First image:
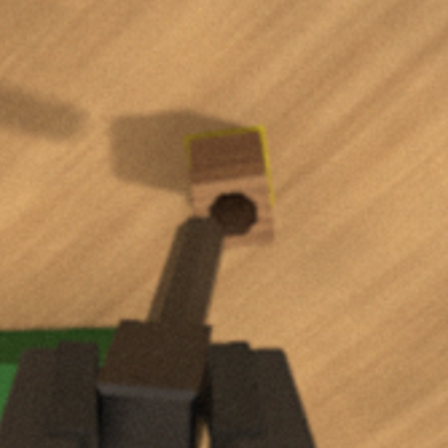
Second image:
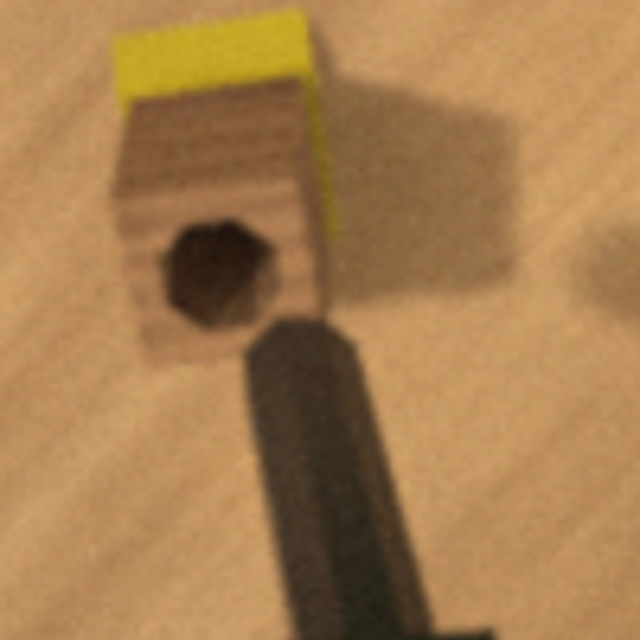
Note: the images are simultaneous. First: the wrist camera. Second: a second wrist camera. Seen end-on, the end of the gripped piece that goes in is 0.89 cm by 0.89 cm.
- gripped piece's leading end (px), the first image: [200, 238]
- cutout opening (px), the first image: [232, 214]
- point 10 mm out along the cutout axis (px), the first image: [234, 236]
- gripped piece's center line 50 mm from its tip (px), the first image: [162, 374]
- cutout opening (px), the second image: [219, 275]
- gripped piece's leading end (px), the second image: [299, 367]
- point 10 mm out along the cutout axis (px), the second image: [215, 327]
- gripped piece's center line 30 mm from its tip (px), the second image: [349, 581]
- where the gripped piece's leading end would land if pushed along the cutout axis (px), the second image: [300, 293]
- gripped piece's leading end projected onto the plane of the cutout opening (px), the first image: [199, 206]
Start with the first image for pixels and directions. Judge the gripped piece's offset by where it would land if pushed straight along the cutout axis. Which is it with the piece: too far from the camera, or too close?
Too close to the camera, 2.1 mm.
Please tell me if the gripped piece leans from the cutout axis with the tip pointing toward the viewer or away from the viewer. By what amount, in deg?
away, 3°
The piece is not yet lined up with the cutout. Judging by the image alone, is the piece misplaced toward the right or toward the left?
Toward the left
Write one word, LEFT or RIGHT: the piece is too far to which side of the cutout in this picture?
LEFT
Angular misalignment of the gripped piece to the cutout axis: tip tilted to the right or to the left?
right
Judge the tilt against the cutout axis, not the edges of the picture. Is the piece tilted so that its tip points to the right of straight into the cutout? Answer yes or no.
yes
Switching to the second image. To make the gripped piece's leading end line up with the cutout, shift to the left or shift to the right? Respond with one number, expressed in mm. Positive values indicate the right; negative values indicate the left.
-6.7
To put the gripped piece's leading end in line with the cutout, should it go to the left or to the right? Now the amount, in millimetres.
left, 6.7 mm
